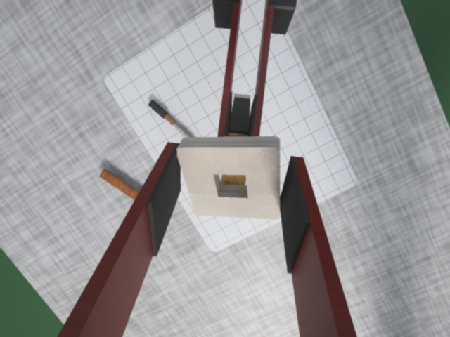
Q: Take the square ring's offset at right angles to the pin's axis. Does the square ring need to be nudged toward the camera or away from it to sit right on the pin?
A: Away from it
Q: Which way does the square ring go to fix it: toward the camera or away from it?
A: Away from the camera, 11.9 mm.
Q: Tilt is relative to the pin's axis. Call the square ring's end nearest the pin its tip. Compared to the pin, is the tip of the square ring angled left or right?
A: Right.
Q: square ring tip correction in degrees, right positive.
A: -4.6
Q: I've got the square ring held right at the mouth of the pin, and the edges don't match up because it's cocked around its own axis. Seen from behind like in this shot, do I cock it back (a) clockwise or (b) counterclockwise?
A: a
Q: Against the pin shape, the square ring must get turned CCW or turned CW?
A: CW
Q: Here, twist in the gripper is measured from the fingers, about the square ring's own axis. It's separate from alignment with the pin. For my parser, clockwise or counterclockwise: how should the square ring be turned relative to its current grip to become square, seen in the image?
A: clockwise
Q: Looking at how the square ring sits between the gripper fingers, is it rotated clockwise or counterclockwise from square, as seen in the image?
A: Counterclockwise
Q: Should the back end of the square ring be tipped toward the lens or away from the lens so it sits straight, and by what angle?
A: Toward the lens, 7.2°
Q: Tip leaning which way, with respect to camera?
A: Toward the camera.
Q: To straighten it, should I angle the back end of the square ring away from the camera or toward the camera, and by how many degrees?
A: Toward the camera, 7.2 degrees
